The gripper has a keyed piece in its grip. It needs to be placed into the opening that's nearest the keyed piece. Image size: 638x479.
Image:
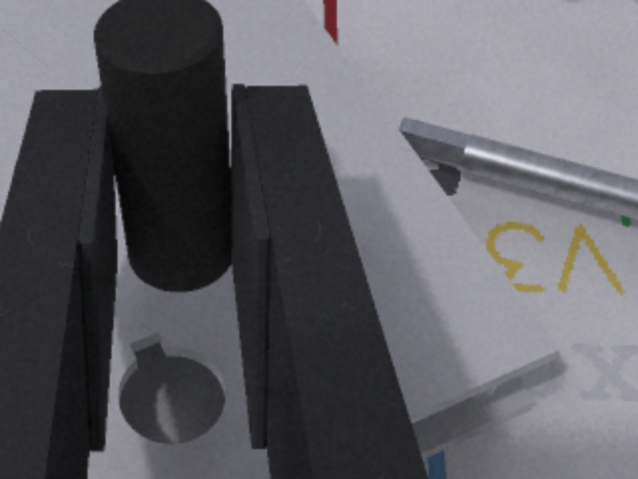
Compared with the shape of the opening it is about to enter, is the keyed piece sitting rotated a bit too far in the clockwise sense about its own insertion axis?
Yes

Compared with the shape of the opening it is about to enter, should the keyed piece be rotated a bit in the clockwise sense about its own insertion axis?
No

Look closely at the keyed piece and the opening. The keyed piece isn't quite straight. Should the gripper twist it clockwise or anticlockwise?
anticlockwise

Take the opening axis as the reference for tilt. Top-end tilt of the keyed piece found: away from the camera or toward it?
The top end is tilted 7° away from the camera.

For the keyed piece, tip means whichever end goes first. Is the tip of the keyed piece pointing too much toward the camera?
Yes

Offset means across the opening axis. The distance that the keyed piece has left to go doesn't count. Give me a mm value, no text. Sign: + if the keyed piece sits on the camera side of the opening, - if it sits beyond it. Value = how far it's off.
-9

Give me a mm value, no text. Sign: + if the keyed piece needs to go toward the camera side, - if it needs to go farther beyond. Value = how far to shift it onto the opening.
9

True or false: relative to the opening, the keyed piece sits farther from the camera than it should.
True

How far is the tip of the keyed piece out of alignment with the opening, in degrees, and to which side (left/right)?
2 degrees, right

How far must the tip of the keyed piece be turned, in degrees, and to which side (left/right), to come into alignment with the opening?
2 degrees, left

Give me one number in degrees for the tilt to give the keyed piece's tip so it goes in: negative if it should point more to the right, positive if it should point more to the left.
+2°

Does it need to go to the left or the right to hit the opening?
left
